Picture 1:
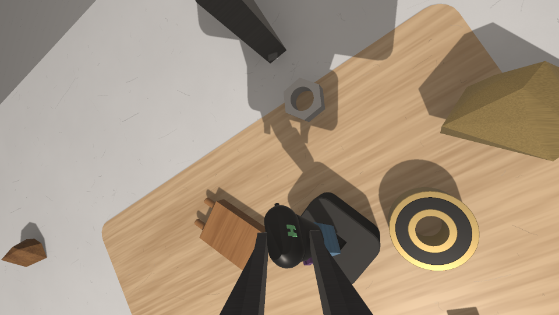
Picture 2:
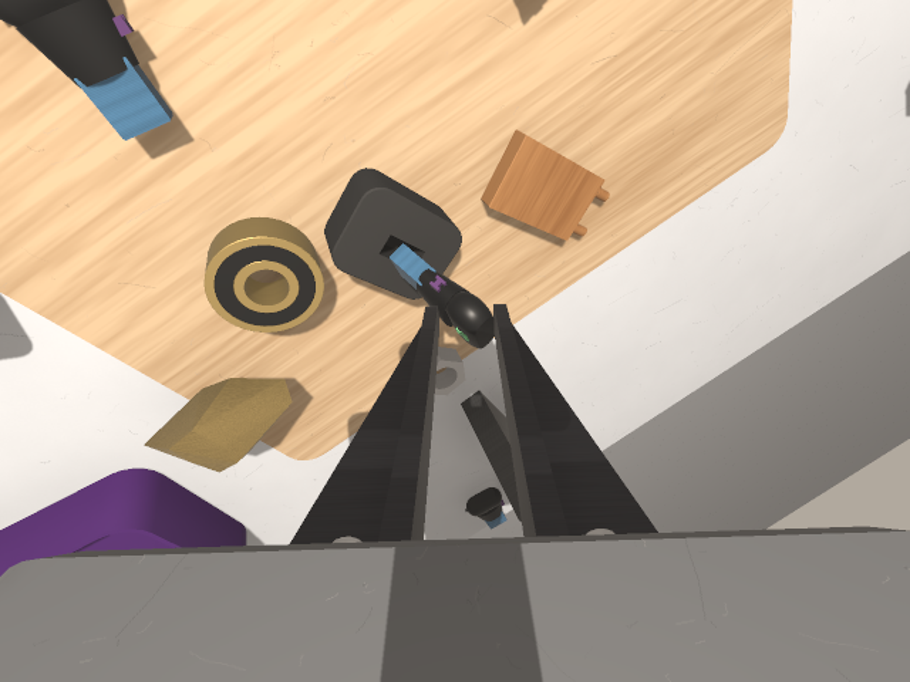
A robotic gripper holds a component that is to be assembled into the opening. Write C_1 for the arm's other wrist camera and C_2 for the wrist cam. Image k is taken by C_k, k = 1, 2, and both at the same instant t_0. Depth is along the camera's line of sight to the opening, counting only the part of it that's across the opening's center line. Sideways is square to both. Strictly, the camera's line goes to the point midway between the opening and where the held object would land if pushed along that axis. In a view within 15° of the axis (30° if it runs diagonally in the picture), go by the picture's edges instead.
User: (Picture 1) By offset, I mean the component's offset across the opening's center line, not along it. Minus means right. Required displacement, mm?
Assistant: 1.7 mm

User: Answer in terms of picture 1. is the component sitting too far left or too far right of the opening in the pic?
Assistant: too far right

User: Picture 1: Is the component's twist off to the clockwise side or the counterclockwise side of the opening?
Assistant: clockwise

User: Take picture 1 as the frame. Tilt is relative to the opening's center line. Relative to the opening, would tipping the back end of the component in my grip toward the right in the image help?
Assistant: Yes

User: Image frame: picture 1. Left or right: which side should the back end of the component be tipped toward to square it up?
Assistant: Right

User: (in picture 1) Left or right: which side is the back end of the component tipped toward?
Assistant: Left

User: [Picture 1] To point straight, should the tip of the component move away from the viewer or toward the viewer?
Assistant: toward

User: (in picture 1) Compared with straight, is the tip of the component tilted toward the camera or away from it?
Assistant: The tip is tilted 4° away from the camera.

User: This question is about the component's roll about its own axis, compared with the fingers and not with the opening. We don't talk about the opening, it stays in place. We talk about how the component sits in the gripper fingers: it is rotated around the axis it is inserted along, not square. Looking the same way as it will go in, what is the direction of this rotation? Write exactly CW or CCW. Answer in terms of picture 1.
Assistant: CCW

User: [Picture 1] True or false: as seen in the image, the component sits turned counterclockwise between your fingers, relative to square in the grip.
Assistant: True

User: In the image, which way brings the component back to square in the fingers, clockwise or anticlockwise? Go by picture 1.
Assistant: clockwise
